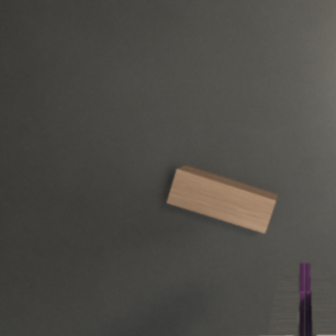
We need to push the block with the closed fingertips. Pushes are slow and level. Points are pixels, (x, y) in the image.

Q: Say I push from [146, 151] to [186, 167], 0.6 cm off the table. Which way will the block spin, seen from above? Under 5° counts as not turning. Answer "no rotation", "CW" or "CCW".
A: no rotation
